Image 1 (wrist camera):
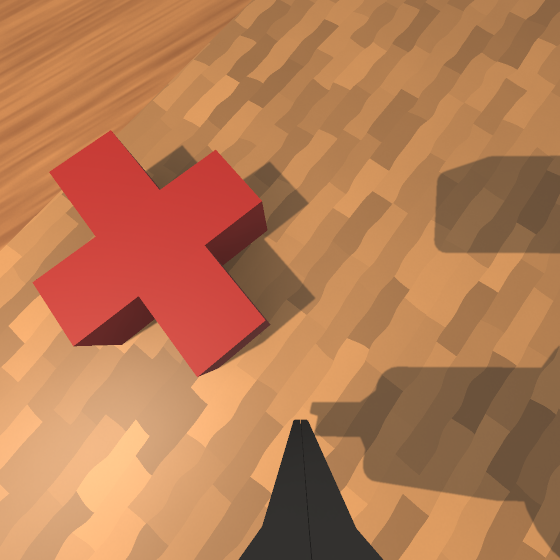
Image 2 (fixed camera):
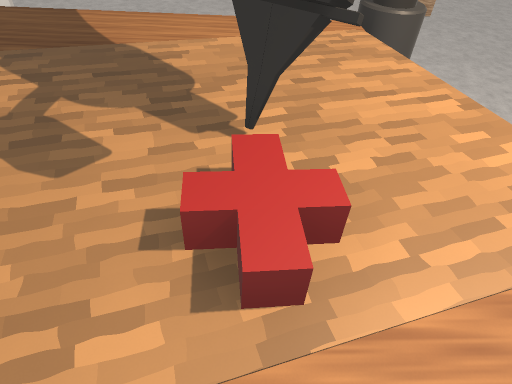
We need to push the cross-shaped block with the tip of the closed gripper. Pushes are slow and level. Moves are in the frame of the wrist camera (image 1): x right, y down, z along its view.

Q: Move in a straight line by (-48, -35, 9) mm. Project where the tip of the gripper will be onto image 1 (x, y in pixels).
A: (178, 324)

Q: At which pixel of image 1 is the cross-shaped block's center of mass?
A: (166, 252)

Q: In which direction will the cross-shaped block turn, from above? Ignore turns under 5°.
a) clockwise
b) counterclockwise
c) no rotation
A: a
